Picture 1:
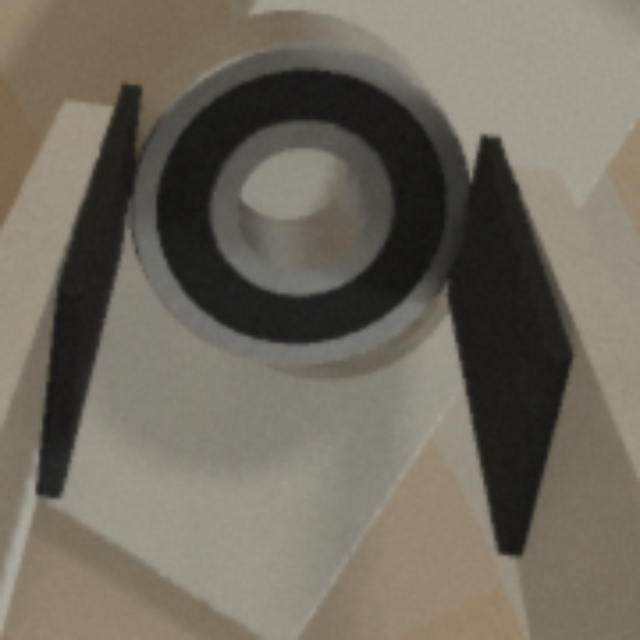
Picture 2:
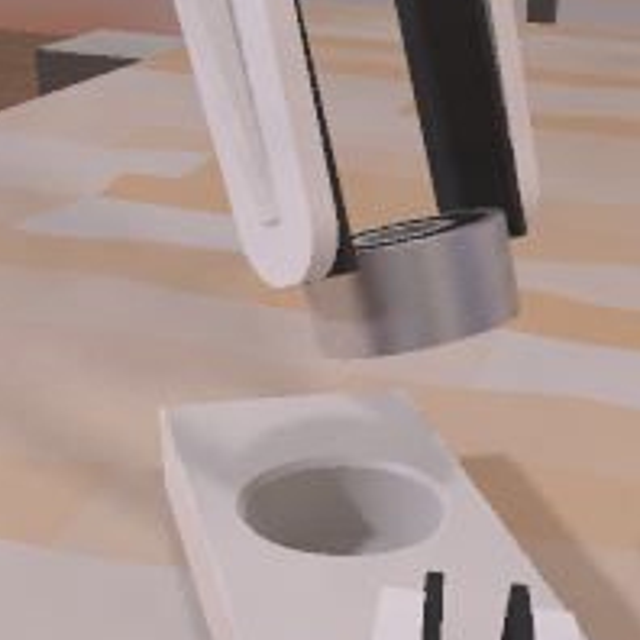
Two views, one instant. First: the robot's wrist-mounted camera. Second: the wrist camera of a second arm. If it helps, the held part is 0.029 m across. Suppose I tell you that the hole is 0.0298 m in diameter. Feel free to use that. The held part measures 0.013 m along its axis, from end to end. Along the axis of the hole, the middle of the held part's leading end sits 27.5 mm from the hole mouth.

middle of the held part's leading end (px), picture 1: (288, 163)
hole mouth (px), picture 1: (327, 235)
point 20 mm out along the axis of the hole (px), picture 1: (347, 246)
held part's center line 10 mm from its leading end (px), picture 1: (298, 198)
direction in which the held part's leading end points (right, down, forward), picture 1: [-0.10, -0.29, 0.95]
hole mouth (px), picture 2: (345, 502)
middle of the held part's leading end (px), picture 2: (419, 329)
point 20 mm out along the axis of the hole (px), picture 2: (345, 376)
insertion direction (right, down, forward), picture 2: [-0.05, 0.84, 0.53]
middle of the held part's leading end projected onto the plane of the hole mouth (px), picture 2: (413, 505)
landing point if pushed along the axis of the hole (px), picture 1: (270, 162)
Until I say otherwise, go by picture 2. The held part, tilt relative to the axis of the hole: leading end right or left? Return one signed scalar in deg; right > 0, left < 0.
14
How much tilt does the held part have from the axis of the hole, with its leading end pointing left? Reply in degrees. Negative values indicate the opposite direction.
-14
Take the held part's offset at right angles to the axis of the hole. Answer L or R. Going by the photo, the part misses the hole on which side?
R
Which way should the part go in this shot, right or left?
It should go left.
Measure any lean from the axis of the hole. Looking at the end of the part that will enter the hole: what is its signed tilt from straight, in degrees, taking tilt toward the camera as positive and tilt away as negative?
10°
